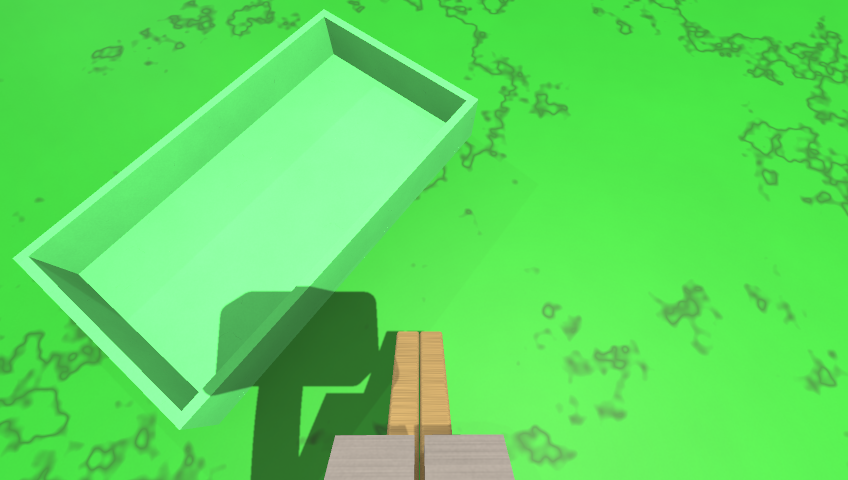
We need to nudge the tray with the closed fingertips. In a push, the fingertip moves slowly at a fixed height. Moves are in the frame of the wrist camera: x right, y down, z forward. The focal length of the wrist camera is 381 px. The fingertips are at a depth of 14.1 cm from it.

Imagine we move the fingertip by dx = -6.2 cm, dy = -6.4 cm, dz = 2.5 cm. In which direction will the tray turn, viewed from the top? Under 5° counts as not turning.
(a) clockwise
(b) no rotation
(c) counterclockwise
b

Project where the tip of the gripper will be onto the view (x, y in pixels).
(278, 183)

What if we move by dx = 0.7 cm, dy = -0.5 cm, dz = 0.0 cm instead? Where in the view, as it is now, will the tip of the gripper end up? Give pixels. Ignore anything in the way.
(438, 332)
